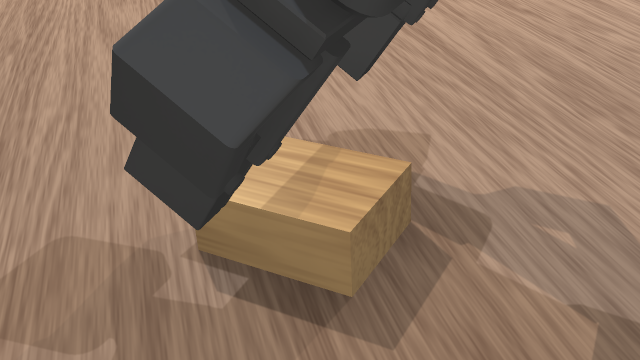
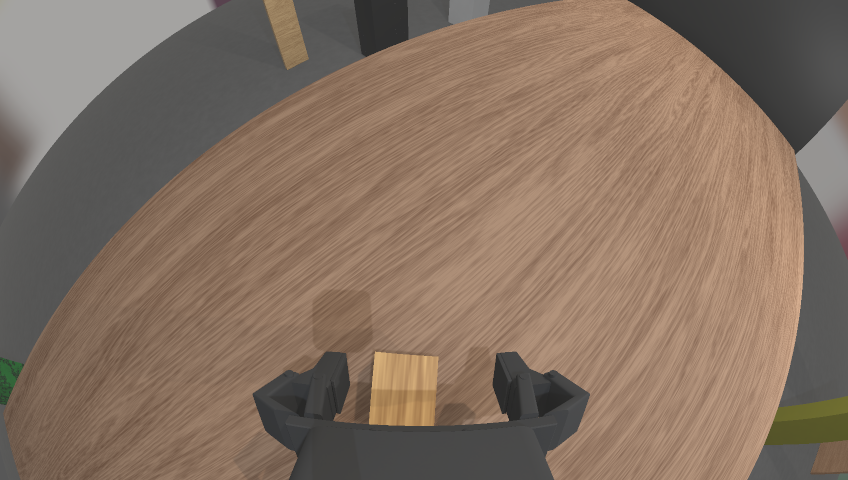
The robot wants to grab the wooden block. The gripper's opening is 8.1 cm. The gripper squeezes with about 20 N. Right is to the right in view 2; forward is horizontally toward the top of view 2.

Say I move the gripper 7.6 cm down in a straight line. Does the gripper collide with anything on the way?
Yes.
